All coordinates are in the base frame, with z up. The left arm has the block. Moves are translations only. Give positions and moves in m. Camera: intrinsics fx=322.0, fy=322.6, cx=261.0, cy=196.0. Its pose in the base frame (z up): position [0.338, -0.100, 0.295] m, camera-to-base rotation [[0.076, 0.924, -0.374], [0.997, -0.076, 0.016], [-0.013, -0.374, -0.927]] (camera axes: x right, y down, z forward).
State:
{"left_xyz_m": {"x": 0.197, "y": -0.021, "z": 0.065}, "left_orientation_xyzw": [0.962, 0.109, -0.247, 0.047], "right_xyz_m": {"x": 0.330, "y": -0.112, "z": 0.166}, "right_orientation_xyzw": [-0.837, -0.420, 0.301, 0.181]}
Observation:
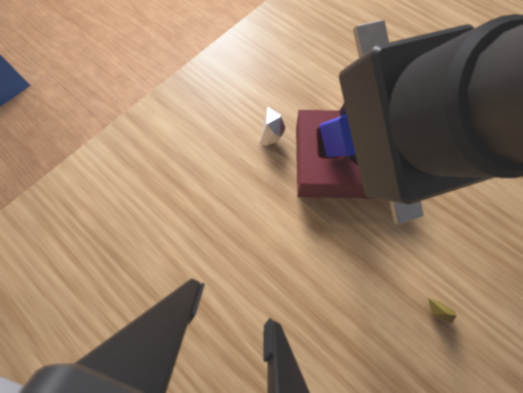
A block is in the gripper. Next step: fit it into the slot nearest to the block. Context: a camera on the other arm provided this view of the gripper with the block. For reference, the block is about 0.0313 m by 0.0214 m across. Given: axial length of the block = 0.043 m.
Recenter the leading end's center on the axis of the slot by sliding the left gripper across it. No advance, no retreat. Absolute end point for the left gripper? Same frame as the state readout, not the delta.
{"x": 0.196, "y": -0.023, "z": 0.065}
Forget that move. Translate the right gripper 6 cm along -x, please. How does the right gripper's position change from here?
{"x": -0.060, "y": 0.000, "z": 0.000}
